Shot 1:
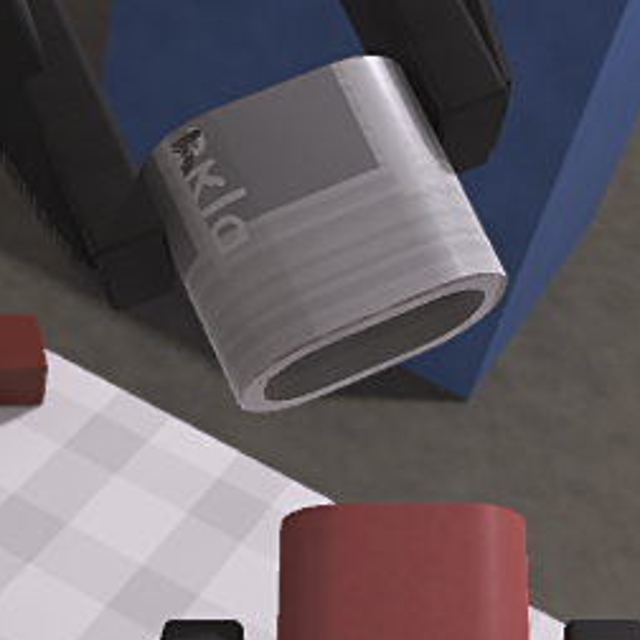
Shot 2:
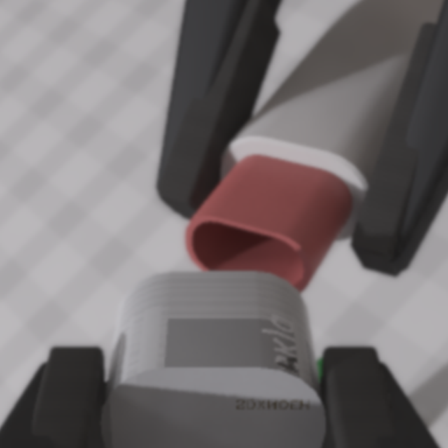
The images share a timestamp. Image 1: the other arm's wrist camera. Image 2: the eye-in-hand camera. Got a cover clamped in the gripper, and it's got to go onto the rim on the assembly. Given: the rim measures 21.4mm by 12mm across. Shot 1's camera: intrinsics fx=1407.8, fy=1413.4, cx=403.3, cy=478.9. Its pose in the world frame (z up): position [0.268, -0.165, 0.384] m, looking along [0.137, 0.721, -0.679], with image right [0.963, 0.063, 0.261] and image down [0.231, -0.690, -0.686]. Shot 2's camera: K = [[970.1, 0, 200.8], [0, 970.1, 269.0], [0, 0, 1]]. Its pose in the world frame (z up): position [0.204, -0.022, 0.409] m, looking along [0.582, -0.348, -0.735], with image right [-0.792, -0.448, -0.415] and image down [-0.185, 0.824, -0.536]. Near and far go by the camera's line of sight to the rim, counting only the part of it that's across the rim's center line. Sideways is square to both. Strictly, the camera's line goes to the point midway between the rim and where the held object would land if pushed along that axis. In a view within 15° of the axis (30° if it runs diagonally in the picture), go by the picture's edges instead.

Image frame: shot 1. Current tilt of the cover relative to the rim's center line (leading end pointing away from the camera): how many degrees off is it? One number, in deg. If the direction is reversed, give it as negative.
10
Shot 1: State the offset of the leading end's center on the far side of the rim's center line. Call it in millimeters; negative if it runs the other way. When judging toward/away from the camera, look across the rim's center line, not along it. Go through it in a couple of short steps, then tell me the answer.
Shot 1: leading end at (375, 346), rim at (402, 528)
Shot 2: leading end at (213, 324), rim at (246, 256)
Let g be the gap along the axis, d the offset away from shot 1's camera, and s the offset to the right in shot 1
s ≈ -2.4 mm
In shot 1 it looks 16.5 mm out along the axis: 0.94 g - 0.34 d = 16.5
In shot 2 it looks 10.5 mm out along the axis: 0.69 g + 0.64 d + 0.32 s = 10.5
Solving: g = 17.2 mm, d = -0.9 mm
Answer: -0.9
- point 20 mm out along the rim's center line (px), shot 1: (401, 324)
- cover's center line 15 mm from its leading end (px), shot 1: (307, 205)
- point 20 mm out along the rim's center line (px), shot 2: (189, 337)
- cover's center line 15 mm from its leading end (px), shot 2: (213, 388)
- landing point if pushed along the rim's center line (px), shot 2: (260, 255)
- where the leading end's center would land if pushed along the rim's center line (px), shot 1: (374, 523)
